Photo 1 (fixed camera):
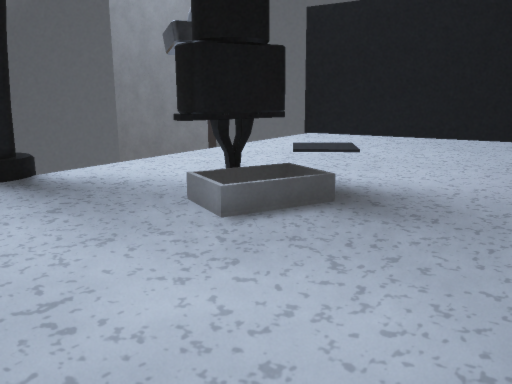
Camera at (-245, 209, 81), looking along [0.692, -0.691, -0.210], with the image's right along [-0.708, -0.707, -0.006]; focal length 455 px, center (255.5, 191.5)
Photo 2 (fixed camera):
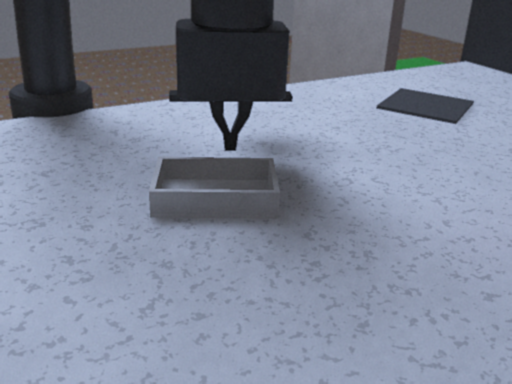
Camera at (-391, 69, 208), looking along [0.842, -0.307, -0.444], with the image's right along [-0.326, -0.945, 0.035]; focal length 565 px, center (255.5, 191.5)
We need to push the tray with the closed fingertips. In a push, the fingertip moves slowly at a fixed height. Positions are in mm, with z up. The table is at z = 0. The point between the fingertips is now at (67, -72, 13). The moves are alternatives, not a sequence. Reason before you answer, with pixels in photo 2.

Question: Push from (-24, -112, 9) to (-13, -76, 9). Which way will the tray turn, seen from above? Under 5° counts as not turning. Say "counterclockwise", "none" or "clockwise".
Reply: Center of mass: (215, 189)
Path: (311, 190) to (264, 189)
Looking along the push, its line passes 2 mm left of the center of mass.
That leaves almost no lever to turn it.
Answer: none

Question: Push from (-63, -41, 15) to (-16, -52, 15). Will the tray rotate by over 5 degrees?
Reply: Center of mass: (215, 189)
Path: (240, 218) to (236, 188)
Looking along the push, its line passes 16 mm right of the center of mass.
Pushing on the right turns it counterclockwise.
Answer: Yes

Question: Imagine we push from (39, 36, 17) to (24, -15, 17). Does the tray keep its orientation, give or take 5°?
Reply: Center of mass: (215, 189)
Path: (112, 169) to (179, 170)
Looking along the push, its line passes 16 mm left of the center of mass.
Pushing on the left turns it clockwise.
Answer: No.
